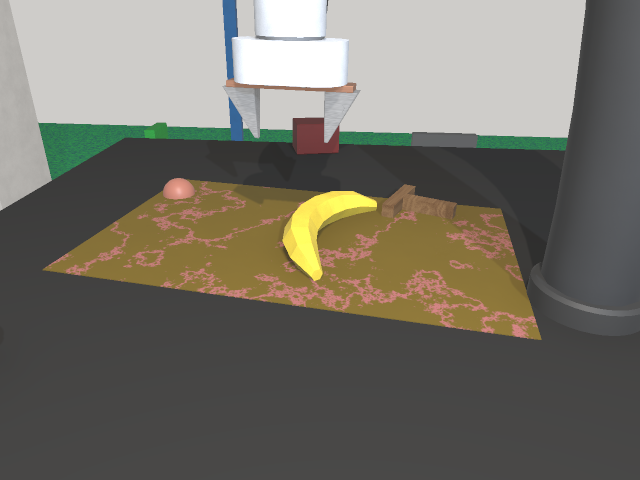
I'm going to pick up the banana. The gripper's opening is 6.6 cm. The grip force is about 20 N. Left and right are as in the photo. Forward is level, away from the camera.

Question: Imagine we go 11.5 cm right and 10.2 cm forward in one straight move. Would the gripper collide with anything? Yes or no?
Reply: No
